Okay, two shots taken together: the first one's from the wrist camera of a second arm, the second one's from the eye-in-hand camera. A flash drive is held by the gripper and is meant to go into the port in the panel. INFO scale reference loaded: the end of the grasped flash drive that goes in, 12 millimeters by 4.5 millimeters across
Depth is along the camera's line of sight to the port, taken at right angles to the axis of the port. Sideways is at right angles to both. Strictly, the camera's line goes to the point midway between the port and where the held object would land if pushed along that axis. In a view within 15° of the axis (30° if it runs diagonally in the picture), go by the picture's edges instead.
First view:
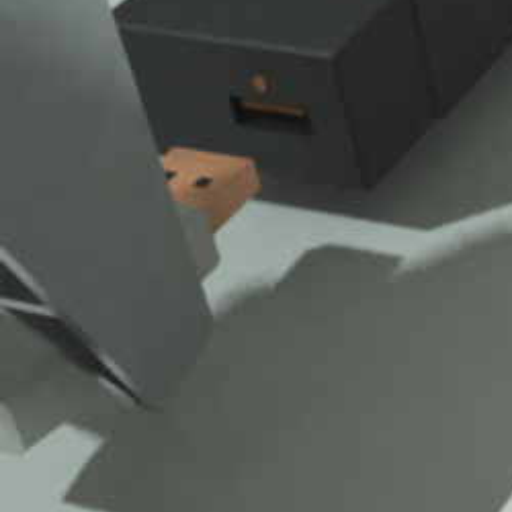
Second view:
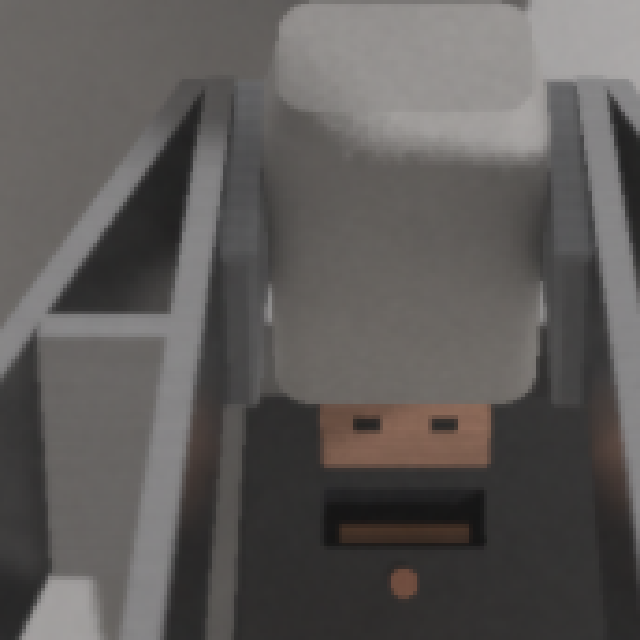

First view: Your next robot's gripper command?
It's lined up and straight, so slide it straight in.
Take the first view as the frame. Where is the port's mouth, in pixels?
[270, 116]
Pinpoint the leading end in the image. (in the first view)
[218, 166]
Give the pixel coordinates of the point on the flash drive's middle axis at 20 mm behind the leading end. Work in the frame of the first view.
[112, 268]
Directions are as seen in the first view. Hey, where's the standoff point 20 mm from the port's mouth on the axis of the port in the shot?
[173, 210]
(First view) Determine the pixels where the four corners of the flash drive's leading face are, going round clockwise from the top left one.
[174, 145], [253, 158], [262, 187], [183, 174]
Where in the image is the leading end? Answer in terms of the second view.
[405, 438]
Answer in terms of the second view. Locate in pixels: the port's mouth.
[404, 517]
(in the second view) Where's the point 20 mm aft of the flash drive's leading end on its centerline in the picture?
[405, 280]
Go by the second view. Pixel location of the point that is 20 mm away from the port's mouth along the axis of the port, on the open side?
[403, 371]
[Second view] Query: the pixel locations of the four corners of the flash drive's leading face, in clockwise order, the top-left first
[323, 410], [487, 410], [489, 467], [321, 467]
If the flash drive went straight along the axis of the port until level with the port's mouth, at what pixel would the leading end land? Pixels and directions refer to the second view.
[405, 516]
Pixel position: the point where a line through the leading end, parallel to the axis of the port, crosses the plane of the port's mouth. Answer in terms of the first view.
[270, 116]
